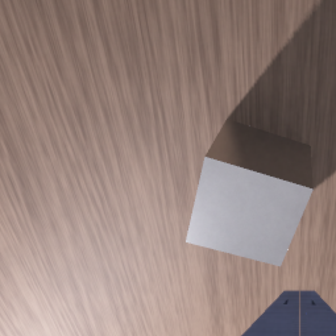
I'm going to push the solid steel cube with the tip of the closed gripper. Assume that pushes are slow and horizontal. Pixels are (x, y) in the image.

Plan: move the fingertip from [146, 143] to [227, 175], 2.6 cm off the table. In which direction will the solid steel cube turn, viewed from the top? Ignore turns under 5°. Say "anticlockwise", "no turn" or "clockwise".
no turn
